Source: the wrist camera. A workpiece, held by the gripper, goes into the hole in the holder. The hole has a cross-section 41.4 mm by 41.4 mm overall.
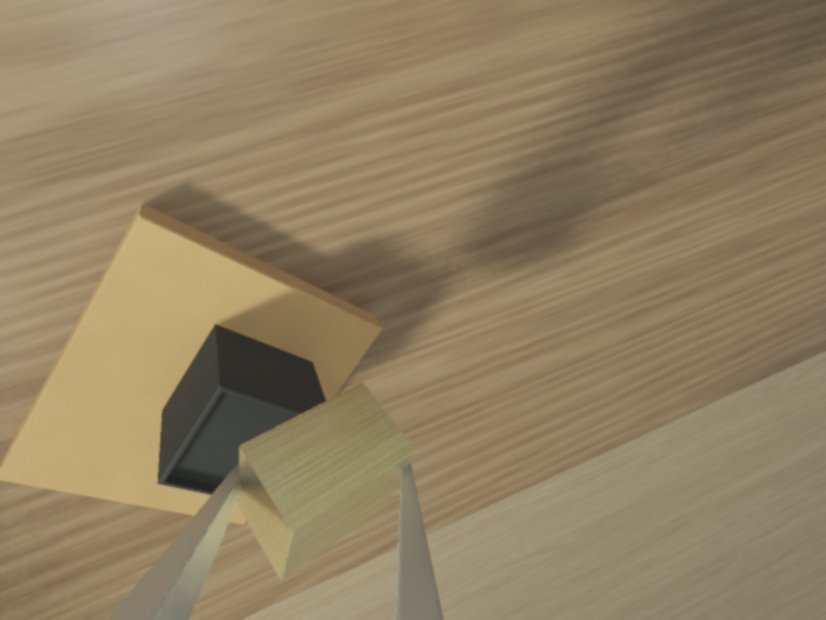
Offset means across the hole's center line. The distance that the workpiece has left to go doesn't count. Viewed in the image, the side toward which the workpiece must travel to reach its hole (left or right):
Left
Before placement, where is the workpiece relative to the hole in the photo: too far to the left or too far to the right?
It's too far to the right.
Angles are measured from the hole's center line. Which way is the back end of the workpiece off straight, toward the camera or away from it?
Away from the camera, by 24°.
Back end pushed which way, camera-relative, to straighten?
Toward the camera.
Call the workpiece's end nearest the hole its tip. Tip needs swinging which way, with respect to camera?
Away from the camera.
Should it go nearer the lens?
No
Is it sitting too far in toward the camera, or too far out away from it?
Too far in toward the camera
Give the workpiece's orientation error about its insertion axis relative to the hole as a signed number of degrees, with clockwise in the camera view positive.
-33°
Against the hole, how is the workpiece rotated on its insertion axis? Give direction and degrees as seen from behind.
Anticlockwise 33°
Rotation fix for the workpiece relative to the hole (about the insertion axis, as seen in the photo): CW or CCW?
CW
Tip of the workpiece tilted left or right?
Left
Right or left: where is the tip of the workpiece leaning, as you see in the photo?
left
